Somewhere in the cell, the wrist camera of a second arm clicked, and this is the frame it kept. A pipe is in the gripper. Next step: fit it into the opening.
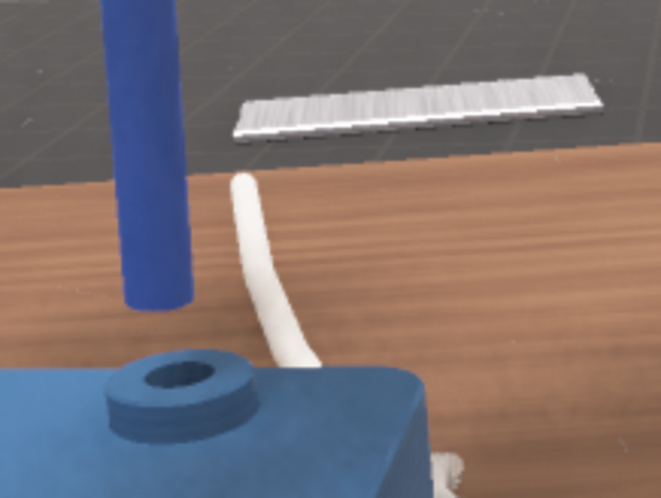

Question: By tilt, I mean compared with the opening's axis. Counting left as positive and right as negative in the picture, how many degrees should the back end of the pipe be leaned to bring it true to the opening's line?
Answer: 3°
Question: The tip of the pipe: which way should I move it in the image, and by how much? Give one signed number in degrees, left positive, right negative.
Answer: -3°
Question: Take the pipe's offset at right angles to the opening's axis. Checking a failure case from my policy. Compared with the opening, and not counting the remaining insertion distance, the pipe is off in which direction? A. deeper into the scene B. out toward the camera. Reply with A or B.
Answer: B
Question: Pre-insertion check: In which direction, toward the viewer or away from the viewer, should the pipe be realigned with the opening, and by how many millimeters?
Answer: Away from the viewer, 3 mm
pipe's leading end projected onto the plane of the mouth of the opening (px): (171, 384)
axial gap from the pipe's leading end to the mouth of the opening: 10 mm
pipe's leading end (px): (159, 298)
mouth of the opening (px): (179, 374)
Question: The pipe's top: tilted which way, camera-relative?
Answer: Toward the camera.
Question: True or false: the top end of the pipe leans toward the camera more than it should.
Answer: True
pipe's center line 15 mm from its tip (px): (150, 168)
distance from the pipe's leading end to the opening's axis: 3 mm
